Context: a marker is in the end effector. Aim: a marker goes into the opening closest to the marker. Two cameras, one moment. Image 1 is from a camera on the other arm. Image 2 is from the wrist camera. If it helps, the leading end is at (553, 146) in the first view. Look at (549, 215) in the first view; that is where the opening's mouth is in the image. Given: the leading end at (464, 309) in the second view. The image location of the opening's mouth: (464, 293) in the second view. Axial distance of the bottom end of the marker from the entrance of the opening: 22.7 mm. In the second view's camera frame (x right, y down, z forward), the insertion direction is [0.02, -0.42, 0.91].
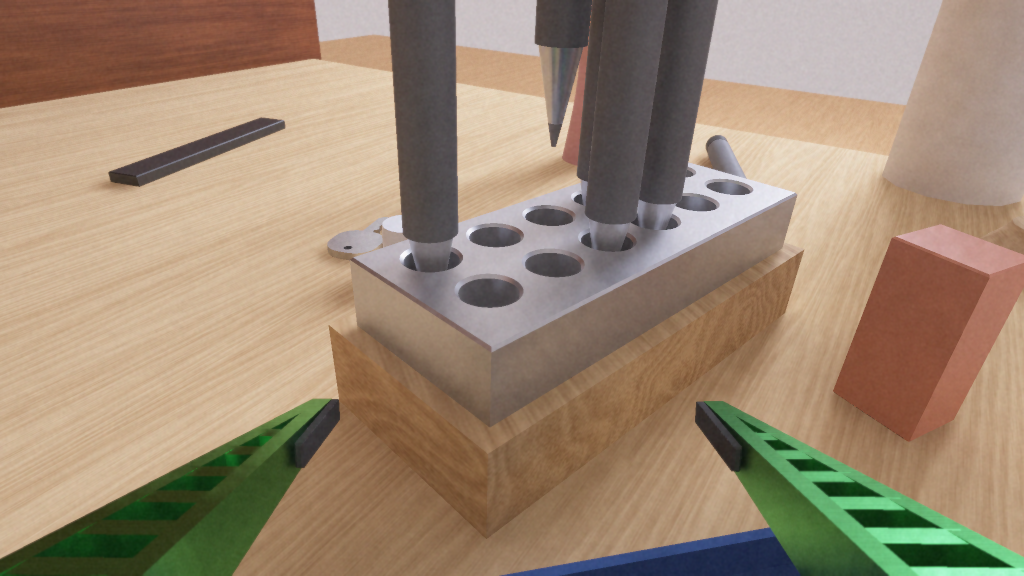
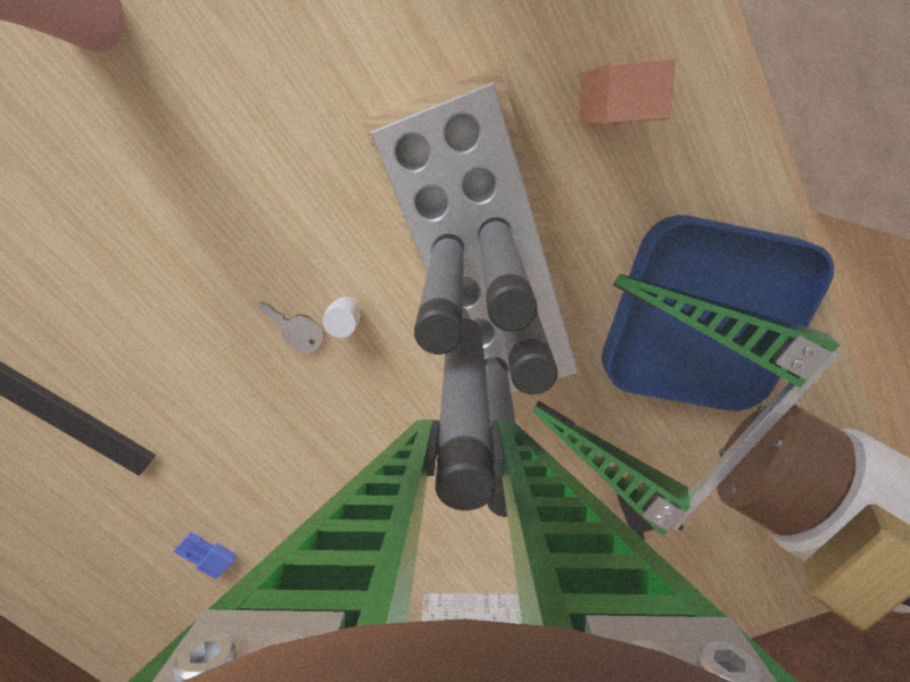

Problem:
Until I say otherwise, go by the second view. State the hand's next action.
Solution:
It's lined up and straight, so guide it straight in.
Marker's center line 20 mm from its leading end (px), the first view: (558, 78)
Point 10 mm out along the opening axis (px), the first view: (551, 185)
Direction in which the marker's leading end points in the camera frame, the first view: [-0.03, 0.86, 0.51]
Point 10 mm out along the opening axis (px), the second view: (464, 299)
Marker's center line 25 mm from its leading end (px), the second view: (464, 330)
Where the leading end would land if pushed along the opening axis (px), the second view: (464, 293)
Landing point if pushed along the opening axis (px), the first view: (548, 215)
